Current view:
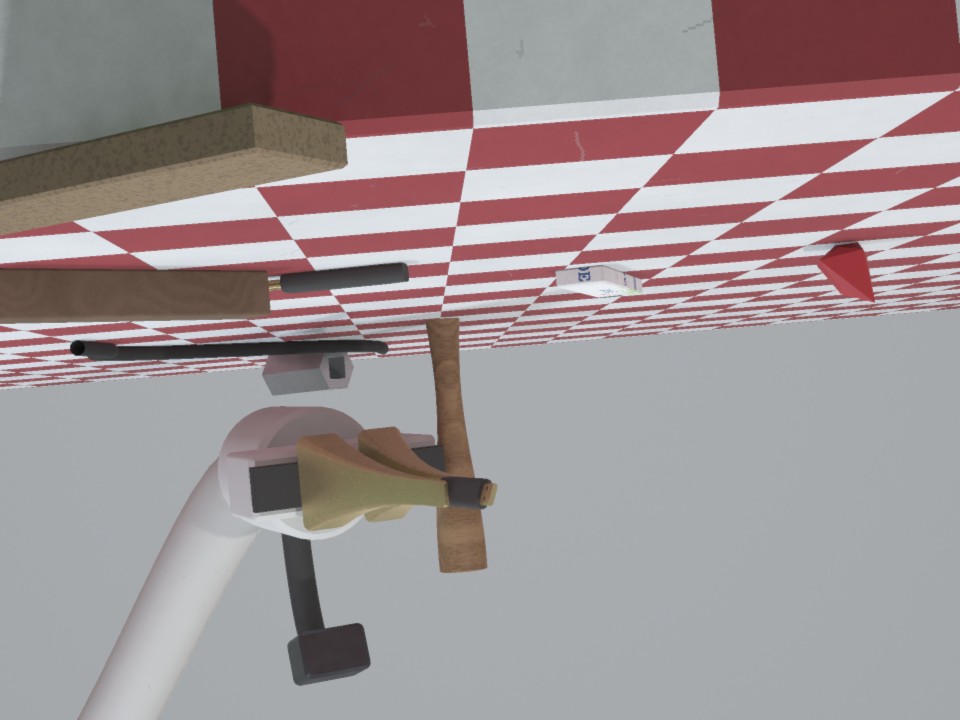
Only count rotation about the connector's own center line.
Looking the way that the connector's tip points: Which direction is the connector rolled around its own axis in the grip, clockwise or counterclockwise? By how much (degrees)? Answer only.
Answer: 23 degrees counterclockwise
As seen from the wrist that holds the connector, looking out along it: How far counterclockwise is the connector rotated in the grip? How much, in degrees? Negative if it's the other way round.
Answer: 23
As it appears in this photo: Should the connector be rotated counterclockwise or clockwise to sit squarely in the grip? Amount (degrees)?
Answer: 23 degrees counterclockwise
